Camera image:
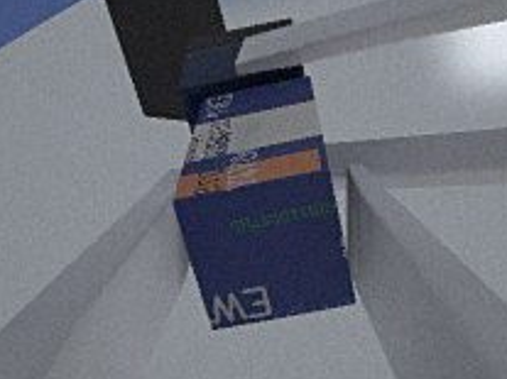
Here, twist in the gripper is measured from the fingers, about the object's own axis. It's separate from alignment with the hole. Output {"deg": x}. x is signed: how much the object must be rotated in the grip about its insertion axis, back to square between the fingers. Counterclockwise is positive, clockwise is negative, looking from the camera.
{"deg": -11}
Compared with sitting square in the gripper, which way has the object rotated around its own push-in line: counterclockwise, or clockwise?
It has rotated counterclockwise, by 11 degrees.
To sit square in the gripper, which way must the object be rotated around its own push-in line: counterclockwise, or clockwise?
It must be rotated clockwise, by 11 degrees.
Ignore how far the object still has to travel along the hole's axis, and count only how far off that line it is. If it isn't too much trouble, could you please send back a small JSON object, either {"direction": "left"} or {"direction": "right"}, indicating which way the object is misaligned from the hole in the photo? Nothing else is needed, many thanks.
{"direction": "right"}
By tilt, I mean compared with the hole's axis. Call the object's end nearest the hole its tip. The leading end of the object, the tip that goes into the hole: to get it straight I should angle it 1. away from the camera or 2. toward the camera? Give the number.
2
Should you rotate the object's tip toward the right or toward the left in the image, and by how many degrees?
Toward the left, 2°
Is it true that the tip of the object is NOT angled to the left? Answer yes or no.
yes
